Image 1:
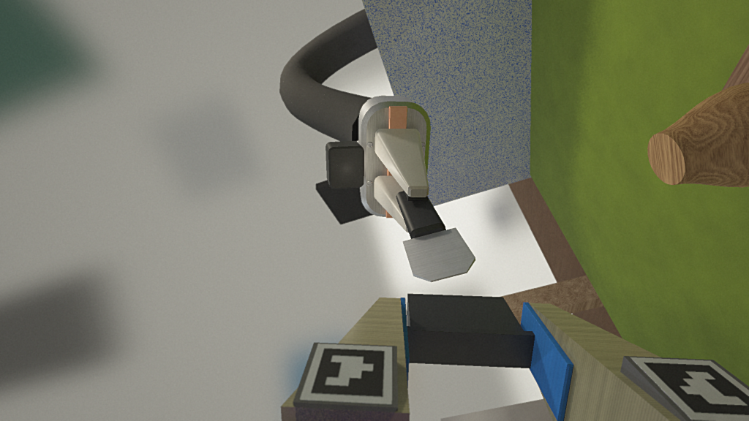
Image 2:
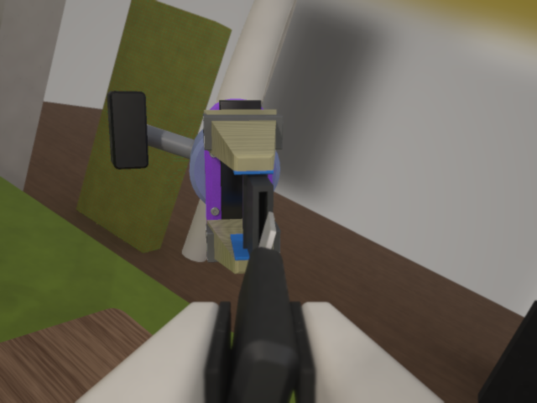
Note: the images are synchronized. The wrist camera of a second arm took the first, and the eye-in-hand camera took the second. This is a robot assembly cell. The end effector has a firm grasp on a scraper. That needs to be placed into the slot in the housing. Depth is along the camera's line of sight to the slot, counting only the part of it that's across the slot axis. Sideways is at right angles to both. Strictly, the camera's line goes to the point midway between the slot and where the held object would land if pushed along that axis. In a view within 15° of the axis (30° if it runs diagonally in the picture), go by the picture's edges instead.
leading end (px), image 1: (449, 277)
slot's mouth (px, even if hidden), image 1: (454, 305)
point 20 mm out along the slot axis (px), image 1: (446, 281)
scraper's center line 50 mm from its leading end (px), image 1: (424, 225)
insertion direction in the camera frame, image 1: [-0.05, 0.25, -0.97]
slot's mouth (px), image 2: (262, 227)
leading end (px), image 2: (260, 244)
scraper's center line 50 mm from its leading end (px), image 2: (260, 292)
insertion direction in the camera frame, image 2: [-0.14, -0.28, 0.95]
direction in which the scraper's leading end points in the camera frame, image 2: [0.00, -0.16, 0.99]
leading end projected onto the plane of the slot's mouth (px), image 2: (254, 228)
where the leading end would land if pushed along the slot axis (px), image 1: (456, 297)
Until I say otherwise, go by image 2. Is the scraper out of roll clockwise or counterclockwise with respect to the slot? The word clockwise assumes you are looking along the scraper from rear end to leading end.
clockwise
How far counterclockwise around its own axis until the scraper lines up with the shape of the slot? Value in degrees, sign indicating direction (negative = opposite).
15
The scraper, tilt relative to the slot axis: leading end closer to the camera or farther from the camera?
farther
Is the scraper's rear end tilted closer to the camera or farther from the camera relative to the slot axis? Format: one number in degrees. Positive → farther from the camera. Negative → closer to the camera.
-10
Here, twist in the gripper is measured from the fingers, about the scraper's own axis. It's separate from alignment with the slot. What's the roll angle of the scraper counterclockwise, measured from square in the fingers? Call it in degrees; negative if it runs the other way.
-15
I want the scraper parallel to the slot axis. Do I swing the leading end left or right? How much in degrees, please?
left, 5 deg
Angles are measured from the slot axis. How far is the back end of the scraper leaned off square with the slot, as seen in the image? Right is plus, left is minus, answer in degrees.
-5°
